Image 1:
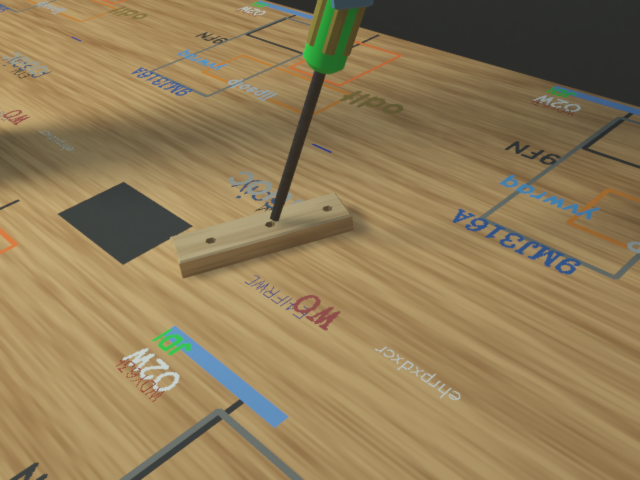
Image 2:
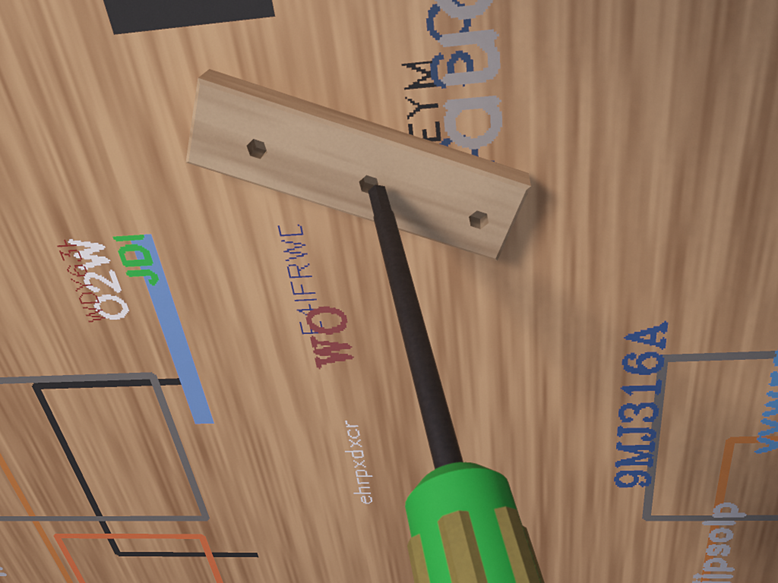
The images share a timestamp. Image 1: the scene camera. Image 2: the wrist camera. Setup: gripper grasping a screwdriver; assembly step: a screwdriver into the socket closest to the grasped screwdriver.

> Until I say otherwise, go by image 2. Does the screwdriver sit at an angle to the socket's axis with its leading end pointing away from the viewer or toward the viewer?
toward
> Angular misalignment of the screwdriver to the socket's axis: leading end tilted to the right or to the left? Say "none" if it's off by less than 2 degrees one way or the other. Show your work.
Leading end at (377, 191)
50 mm back along its center line: (416, 341)
If it were straight, that would be at (347, 297)
The difference has a component of 81.6 px to the right
At about 5.09 px/mm, that's 81.6 / 5.09 = 16.0 mm
Its rear end leans asin(16.0 / 50) = 19° that way, so its leading end points to the left
Answer: left
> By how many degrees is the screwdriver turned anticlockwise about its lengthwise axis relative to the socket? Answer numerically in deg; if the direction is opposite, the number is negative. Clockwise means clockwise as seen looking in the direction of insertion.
0
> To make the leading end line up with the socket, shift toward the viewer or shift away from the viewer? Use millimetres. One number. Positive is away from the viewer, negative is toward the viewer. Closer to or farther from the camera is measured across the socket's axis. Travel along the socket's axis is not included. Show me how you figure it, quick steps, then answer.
Image 2: leading end at (377, 191), socket at (369, 184)
Image 1: leading end at (274, 218), socket at (270, 224)
Let g be the gap along the axis, d the offset away from image 2's camera, and s the offset to the right in image 2
s ≈ 2.5 mm
In image 2 it looks 1.0 mm out along the axis: 0.41 g + 0.91 d - 0.02 s = 1.0
In image 1 it looks 2.3 mm out along the axis: 0.82 g - 0.55 d + 0.13 s = 2.3
Solving: g = 2.4 mm, d = 0.1 mm
Answer: -0.1
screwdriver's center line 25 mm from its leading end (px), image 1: (287, 176)
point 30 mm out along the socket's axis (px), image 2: (351, 239)
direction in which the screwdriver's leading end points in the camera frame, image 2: [-0.17, -0.70, 0.69]
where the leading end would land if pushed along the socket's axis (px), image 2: (378, 187)
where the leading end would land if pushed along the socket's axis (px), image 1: (275, 222)
